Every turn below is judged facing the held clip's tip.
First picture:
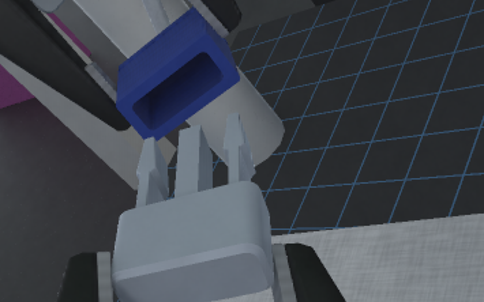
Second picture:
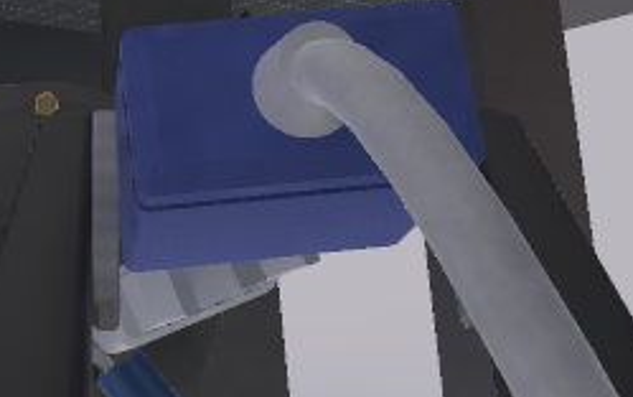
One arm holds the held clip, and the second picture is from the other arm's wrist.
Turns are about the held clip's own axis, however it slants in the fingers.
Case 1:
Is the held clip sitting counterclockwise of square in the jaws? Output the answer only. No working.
No
